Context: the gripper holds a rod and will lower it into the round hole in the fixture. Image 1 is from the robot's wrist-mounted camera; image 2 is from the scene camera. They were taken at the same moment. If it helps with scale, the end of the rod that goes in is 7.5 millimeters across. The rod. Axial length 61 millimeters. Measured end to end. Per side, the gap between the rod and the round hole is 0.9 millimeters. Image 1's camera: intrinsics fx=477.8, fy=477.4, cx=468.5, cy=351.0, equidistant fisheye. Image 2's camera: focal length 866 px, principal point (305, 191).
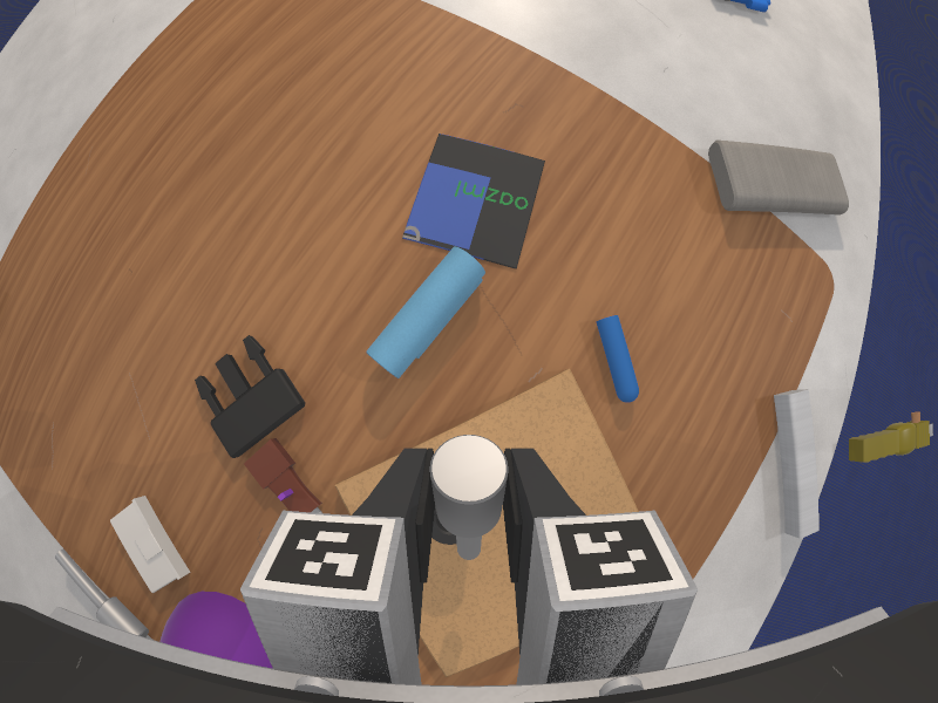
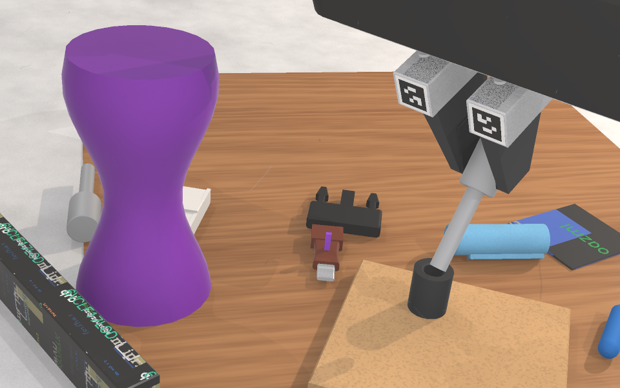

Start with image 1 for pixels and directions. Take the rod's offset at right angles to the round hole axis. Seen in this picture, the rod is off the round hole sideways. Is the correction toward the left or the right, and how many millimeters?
Toward the left, 6.1 mm
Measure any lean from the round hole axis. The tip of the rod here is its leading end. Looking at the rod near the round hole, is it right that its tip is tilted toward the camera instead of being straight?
No
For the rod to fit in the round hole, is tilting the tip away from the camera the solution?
No
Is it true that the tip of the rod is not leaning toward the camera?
Yes
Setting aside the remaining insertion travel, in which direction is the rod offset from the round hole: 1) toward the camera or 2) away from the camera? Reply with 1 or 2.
2
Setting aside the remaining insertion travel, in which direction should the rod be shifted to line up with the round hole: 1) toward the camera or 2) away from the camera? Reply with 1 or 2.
1
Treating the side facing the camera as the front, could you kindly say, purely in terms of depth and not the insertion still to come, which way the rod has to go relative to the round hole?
Toward the front
